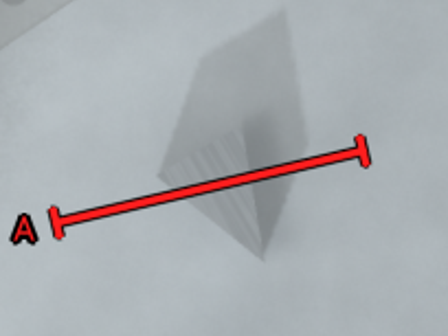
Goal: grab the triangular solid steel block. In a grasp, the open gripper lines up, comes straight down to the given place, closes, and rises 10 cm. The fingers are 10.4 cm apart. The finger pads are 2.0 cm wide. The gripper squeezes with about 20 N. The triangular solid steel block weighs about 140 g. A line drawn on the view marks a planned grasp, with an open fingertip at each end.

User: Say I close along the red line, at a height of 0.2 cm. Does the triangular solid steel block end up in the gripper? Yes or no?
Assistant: Yes
